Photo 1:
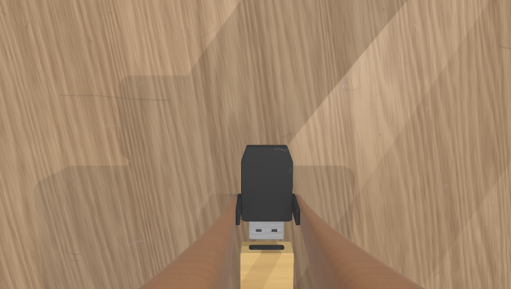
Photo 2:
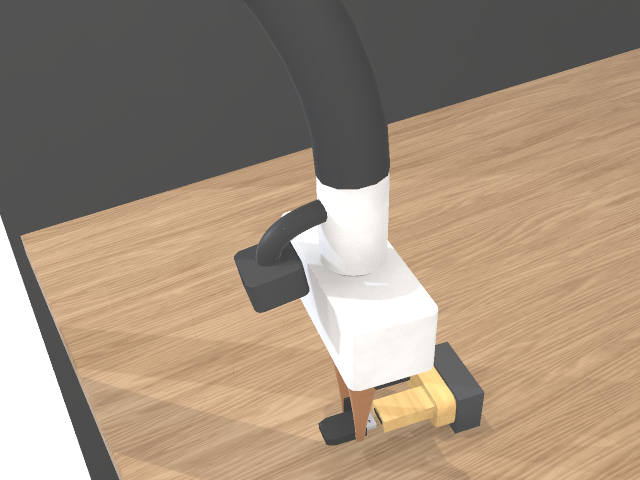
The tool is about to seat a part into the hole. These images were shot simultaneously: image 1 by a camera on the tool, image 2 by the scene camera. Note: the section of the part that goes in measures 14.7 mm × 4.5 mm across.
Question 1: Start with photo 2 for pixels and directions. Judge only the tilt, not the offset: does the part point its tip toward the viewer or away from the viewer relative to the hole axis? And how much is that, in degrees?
0°
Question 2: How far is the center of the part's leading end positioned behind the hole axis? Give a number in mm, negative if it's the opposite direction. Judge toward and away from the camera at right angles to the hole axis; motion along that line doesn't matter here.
0
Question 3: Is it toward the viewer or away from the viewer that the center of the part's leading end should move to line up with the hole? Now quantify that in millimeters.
0 mm
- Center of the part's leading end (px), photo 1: [266, 237]
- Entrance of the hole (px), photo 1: [266, 247]
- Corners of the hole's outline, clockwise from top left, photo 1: [249, 244], [283, 244], [284, 249], [248, 249]
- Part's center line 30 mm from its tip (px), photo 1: [266, 168]
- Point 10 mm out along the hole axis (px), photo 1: [266, 224]
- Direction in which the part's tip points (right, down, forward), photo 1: [0.00, 0.99, 0.16]
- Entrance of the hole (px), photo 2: [378, 416]
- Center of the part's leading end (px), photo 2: [372, 418]
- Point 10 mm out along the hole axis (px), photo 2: [365, 420]
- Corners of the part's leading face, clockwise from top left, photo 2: [368, 409], [376, 423], [376, 427], [368, 413]
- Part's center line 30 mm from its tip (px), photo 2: [334, 430]
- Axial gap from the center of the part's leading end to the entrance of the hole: 4 mm
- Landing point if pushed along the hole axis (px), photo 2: [378, 416]
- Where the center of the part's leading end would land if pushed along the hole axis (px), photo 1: [266, 247]
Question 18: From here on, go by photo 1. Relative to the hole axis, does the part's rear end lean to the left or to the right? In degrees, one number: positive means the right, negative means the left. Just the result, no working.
0
